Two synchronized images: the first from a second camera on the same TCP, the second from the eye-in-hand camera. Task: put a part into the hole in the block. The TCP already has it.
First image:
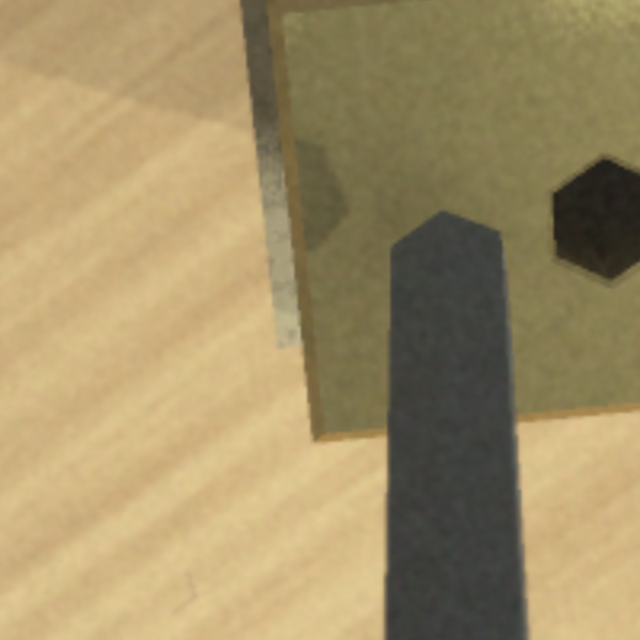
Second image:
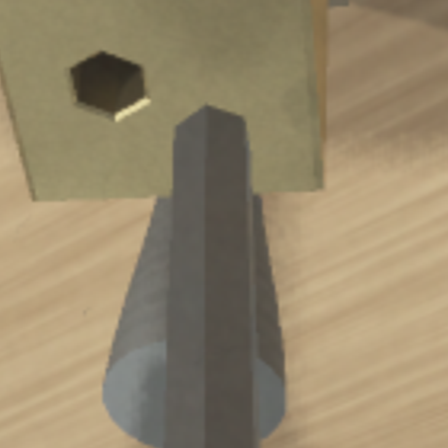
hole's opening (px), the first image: (608, 221)
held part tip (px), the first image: (450, 267)
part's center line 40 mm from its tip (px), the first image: (456, 579)
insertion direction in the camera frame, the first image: [-0.03, -0.37, 0.93]
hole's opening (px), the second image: (108, 86)
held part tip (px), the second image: (212, 140)
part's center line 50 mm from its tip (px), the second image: (212, 434)
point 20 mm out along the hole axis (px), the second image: (91, 214)
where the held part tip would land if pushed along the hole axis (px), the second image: (216, 82)
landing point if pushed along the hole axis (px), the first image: (441, 236)
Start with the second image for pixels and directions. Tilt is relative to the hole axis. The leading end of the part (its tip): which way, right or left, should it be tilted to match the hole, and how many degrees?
Right, 2°
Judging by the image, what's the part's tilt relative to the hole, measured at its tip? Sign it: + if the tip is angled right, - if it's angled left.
-2°
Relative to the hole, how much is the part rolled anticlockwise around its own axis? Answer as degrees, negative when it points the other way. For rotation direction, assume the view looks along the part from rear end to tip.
4
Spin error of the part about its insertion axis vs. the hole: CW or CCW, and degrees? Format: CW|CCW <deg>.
CCW 4
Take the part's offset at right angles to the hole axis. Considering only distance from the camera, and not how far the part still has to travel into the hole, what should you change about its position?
Move it farther from the camera
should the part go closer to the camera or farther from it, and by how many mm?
farther from the camera, 2.4 mm
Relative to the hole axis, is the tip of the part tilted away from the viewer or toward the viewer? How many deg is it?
away, 13°
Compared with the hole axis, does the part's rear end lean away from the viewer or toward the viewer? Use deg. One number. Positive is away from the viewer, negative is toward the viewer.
-13
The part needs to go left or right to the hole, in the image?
Left
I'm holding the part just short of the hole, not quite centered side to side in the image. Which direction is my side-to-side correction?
Leftward.
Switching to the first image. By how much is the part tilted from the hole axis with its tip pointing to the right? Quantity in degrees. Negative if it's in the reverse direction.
3
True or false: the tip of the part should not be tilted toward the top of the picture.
True
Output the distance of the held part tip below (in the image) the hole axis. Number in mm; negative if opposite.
1.1
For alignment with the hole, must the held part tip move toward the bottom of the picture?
no
